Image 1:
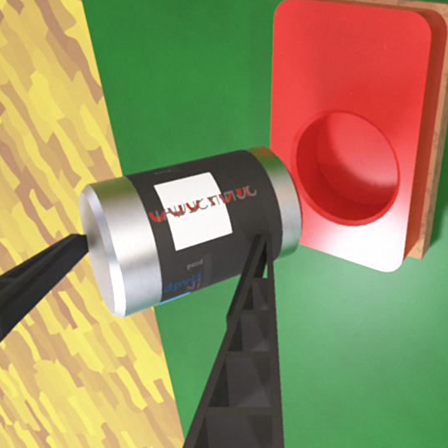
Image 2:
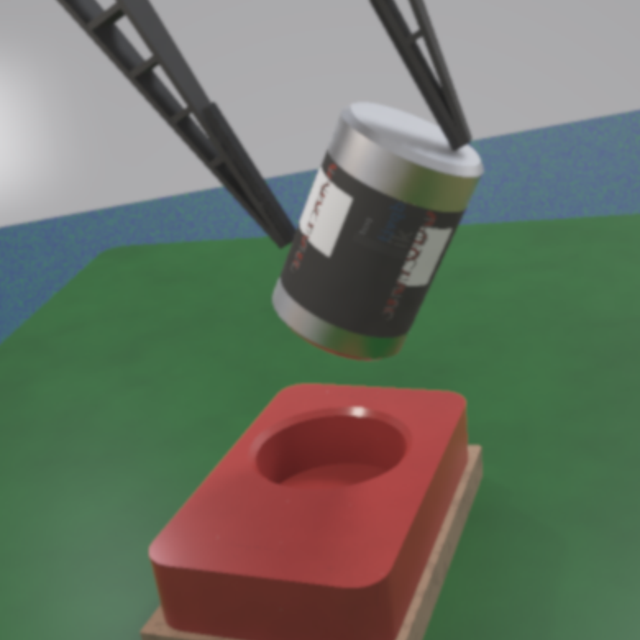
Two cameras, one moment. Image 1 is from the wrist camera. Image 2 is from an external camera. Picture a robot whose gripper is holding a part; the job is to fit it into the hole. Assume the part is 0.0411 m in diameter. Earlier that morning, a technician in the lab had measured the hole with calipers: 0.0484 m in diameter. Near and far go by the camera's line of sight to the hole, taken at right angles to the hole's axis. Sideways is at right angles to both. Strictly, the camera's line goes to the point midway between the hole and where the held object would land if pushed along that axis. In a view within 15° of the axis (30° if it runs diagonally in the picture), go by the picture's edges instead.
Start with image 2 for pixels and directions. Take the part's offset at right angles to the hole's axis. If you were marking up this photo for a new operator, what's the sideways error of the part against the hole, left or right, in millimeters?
Right, 6.0 mm

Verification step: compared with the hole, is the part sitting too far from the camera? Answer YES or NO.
NO

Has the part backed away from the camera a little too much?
No

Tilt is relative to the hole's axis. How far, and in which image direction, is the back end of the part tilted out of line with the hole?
25.9° to the right

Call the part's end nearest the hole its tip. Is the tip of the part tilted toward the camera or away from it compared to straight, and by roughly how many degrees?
Away from the camera, 7.2°
